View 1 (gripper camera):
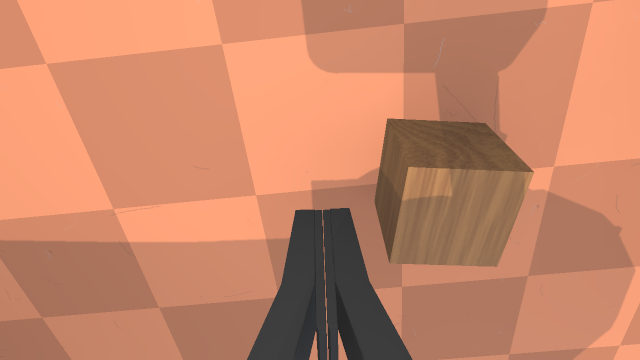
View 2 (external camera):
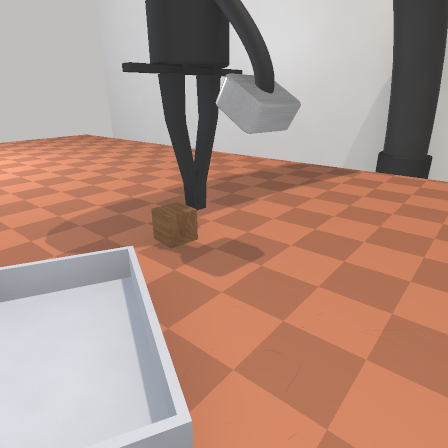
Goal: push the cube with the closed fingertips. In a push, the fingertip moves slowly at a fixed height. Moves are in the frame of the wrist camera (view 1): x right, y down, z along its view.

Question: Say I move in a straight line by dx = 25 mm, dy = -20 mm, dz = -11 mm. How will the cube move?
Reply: It slides, and turns clockwise by about 20° (seen from above).

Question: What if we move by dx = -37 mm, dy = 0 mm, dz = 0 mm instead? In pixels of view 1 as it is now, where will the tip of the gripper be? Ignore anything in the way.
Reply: [188, 228]

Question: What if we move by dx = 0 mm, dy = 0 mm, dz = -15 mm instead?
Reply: [323, 236]

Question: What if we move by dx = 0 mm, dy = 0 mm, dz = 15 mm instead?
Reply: [322, 222]
